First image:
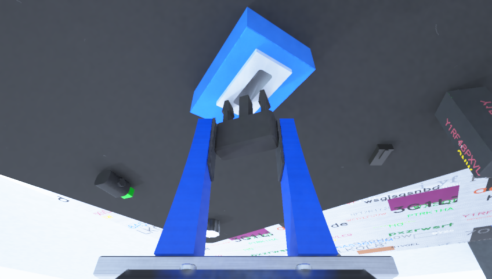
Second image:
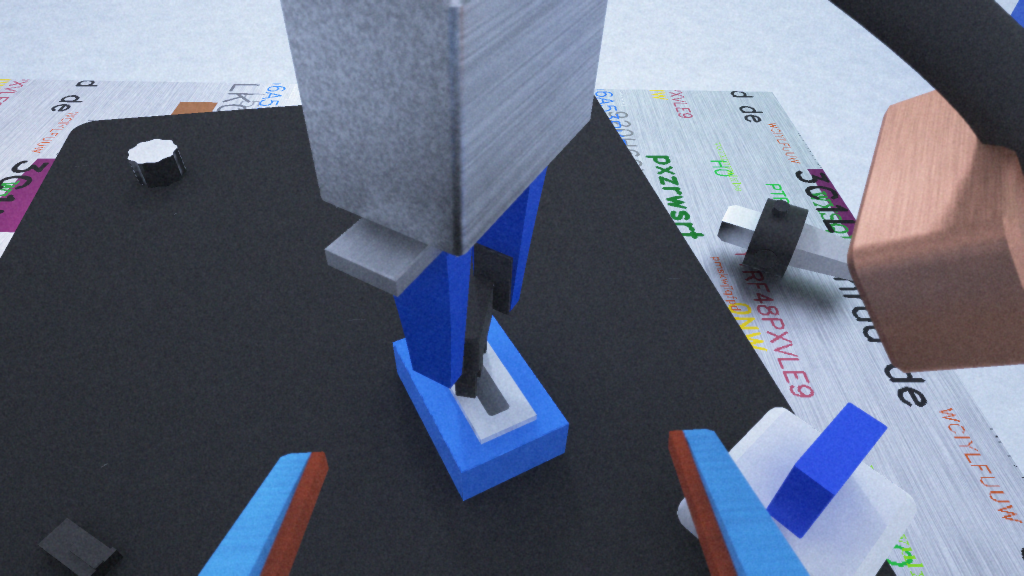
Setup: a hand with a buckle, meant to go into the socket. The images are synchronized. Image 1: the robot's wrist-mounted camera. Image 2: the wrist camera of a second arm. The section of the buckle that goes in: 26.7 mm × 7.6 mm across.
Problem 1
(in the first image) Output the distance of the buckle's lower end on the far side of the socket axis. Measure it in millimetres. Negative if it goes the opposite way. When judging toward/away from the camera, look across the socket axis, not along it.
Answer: +6.9

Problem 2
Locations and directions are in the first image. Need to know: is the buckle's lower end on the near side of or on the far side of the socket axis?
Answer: Far side

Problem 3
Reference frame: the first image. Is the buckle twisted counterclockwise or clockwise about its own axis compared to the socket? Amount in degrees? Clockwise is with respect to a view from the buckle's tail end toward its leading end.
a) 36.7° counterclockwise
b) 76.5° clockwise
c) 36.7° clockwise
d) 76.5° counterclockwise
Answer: c

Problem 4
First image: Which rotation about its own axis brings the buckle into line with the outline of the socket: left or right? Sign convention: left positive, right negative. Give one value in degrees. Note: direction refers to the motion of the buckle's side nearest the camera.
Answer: +36.7

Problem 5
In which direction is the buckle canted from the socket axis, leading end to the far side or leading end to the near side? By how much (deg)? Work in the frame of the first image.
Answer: Far side, 1.5°

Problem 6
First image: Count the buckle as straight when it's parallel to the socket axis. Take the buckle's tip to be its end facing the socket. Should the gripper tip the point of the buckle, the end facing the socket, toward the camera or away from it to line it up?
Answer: Toward the camera

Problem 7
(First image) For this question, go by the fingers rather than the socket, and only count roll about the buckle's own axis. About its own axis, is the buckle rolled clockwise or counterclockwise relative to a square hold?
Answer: Counterclockwise
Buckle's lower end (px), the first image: (246, 100)
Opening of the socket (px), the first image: (251, 90)
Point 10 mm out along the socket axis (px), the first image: (251, 102)
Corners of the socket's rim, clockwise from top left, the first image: (259, 68), (273, 76), (244, 108), (232, 102)
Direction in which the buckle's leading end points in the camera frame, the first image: [0.00, -0.76, 0.65]
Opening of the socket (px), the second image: (483, 385)
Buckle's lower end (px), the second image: (471, 371)
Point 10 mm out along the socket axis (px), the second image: (483, 368)
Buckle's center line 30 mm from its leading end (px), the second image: (471, 318)
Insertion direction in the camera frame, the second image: [-0.02, 0.72, 0.69]
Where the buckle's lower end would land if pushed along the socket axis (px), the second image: (471, 371)
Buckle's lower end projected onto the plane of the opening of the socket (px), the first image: (246, 99)
